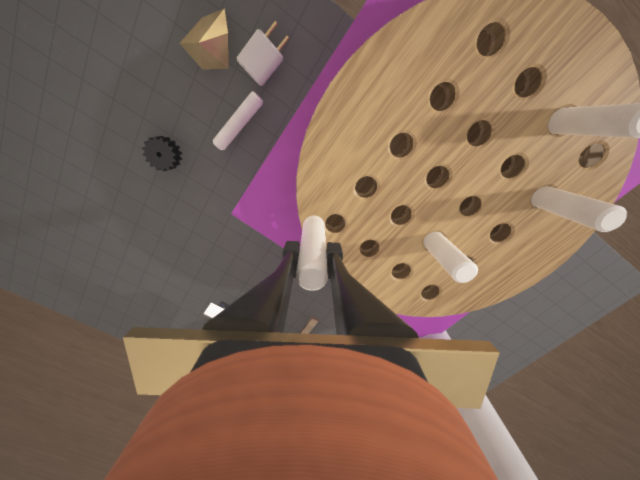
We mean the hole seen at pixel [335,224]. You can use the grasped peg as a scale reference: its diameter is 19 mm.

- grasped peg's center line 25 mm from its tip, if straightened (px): (313, 236)
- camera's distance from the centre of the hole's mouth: 24.0 cm
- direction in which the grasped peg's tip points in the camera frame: [0.03, -0.42, 0.91]
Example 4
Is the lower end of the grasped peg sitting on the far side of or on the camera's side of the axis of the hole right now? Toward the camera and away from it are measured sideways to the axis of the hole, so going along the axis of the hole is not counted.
camera's side
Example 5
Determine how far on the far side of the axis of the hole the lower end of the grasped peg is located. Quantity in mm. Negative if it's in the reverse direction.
-5
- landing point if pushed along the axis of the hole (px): (314, 220)
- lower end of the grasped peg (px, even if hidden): (313, 224)
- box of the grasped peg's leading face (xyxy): [305, 216, 322, 232]
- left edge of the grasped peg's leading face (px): (305, 225)
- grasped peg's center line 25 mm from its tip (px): (313, 236)
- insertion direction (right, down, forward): [0.03, -0.42, 0.91]
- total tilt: 0.0°
